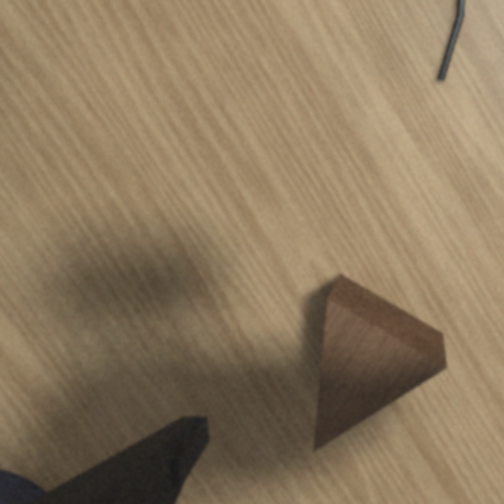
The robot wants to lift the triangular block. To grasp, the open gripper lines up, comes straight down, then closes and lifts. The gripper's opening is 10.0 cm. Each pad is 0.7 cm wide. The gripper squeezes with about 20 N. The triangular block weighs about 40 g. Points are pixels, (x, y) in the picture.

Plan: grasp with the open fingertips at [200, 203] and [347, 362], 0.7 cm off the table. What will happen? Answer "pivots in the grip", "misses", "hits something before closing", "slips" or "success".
hits something before closing
